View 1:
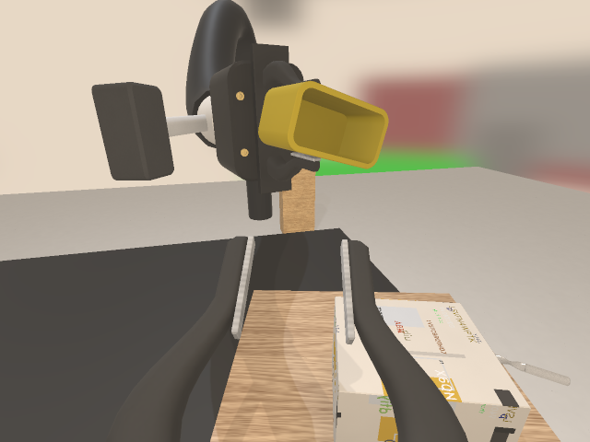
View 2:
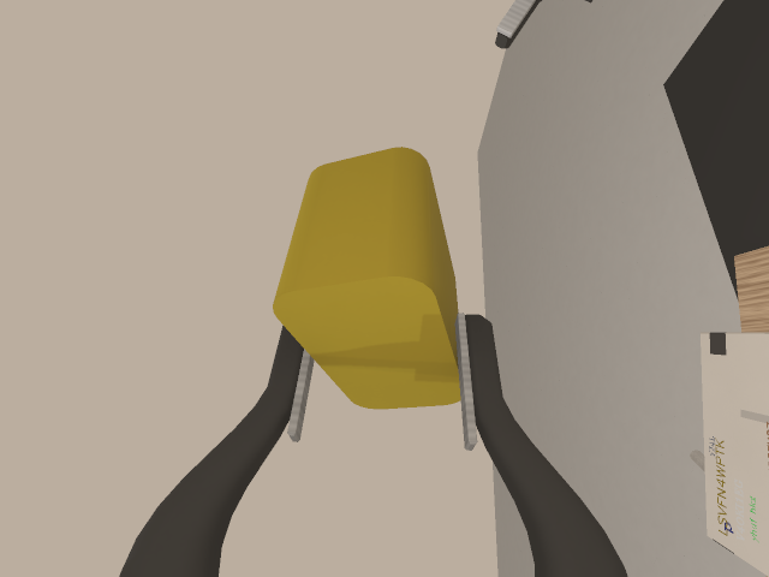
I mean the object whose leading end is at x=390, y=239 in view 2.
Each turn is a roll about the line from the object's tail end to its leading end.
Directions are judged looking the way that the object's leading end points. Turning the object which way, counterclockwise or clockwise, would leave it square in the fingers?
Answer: Clockwise
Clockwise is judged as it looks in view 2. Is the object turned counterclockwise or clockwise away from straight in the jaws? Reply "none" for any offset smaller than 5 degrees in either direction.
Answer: Counterclockwise
